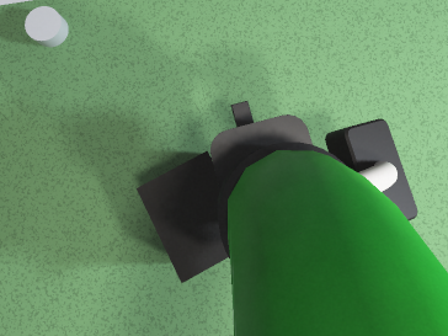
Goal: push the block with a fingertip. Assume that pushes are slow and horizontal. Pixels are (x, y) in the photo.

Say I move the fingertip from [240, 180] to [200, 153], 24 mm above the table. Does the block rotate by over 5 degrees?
Yes
